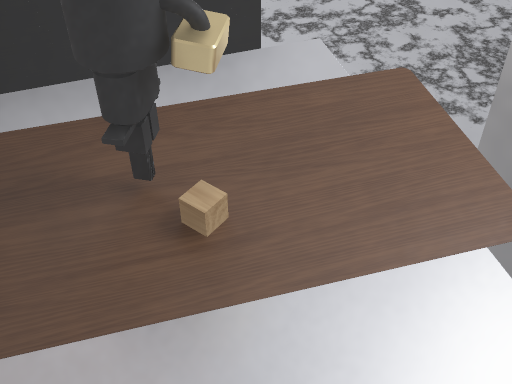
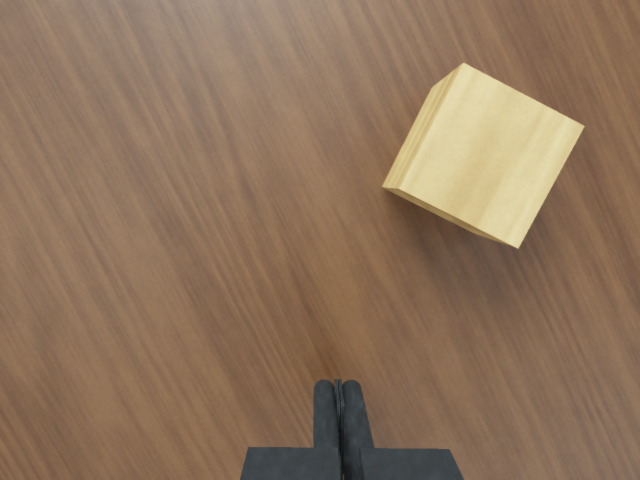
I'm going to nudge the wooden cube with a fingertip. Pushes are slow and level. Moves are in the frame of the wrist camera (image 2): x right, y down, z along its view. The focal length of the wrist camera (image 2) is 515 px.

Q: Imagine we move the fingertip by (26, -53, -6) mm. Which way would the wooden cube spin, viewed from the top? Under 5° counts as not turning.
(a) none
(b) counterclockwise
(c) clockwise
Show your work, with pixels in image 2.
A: The push goes from (337, 413) to (449, 199).
In image 2, it goes mostly up.
The center of mass is at (470, 160).
The push's line passes through the center of mass.
Pushing up, through the center of mass, slides it with almost no turn.
Answer: a

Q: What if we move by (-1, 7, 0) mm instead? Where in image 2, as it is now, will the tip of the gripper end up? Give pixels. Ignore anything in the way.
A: (332, 441)
